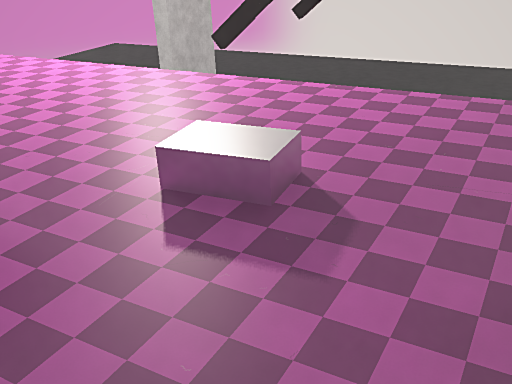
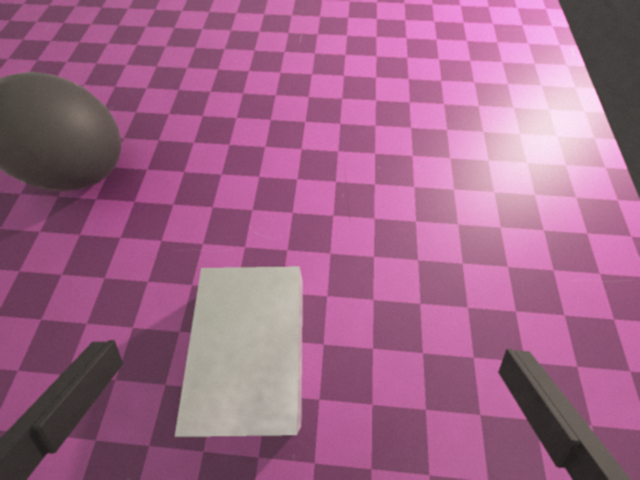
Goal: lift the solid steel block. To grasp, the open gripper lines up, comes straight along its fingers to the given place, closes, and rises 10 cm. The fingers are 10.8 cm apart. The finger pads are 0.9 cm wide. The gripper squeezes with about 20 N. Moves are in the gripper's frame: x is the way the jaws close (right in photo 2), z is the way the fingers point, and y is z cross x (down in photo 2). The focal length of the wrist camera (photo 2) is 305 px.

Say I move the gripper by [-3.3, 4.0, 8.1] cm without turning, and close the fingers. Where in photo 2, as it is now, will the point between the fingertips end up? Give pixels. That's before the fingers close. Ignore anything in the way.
[259, 297]

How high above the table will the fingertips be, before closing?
1.0 cm

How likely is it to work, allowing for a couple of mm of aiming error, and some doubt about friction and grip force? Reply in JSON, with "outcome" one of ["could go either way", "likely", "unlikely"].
{"outcome": "likely"}
